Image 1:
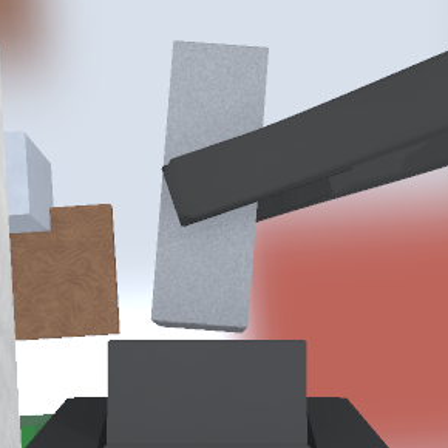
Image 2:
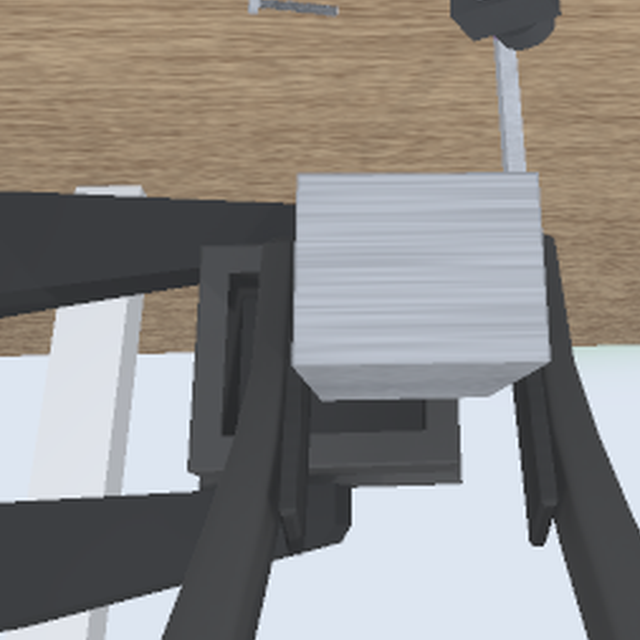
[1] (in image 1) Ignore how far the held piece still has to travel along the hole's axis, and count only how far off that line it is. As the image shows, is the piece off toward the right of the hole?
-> No
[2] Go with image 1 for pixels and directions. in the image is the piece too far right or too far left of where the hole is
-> too far left
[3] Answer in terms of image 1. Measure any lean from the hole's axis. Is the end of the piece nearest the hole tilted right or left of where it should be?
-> left
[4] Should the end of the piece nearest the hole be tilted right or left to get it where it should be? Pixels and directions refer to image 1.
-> right
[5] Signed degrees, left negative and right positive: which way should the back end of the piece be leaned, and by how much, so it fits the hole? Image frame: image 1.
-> -4.4°
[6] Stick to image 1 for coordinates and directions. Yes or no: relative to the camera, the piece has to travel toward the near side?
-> Yes
